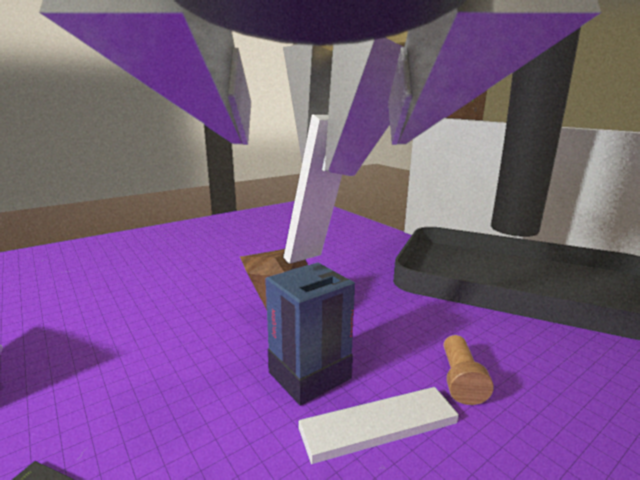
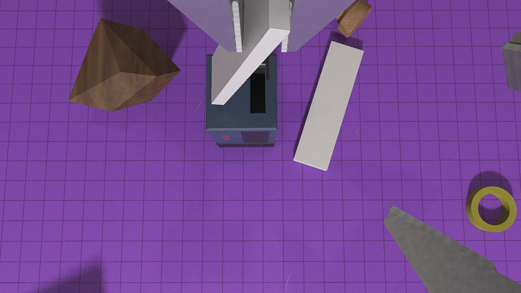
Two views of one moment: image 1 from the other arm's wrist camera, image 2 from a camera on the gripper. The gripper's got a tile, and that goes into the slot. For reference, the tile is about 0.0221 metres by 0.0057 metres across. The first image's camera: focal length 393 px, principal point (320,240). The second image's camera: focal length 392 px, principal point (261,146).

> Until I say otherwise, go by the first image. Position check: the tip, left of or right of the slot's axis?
Left

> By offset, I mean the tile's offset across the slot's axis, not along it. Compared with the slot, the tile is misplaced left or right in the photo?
Left

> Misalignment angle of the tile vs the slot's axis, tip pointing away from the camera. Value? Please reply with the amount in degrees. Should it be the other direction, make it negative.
14

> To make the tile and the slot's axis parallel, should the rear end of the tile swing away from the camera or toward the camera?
Away

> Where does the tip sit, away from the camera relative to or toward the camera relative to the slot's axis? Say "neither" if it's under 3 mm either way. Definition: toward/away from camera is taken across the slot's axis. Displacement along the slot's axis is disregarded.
Away

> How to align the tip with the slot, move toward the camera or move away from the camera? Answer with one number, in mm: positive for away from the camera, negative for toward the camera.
-15
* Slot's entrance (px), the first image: (320,283)
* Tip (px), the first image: (302,256)
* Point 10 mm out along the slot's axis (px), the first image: (320,267)
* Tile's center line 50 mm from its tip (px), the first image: (320,179)
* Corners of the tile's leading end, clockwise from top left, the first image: (284,257), (315,249), (320,255), (289,263)
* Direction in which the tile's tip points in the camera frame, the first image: [-0.21, 0.81, 0.55]
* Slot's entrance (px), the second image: (257,88)
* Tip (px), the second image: (217,81)
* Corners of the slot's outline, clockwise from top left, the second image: (250,64), (265,64), (265,112), (250,112)
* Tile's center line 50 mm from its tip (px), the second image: (246,38)
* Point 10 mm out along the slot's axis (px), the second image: (257,82)
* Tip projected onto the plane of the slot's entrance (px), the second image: (219,86)
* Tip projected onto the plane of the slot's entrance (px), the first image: (302,271)

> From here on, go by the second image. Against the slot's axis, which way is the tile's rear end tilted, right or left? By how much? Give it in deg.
Right, 17°
